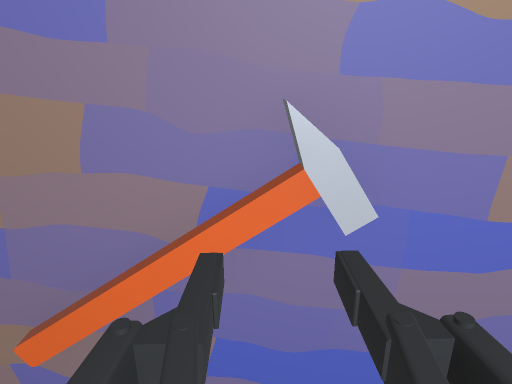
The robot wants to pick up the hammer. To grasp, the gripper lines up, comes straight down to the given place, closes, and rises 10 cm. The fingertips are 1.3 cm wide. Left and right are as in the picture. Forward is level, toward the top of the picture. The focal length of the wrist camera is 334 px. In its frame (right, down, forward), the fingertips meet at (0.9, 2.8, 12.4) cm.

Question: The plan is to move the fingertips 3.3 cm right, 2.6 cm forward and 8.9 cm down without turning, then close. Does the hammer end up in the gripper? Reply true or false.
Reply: true

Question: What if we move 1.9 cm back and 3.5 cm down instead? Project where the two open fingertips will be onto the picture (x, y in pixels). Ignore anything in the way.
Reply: (230, 264) and (314, 263)

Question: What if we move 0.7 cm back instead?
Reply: (224, 285) and (332, 283)
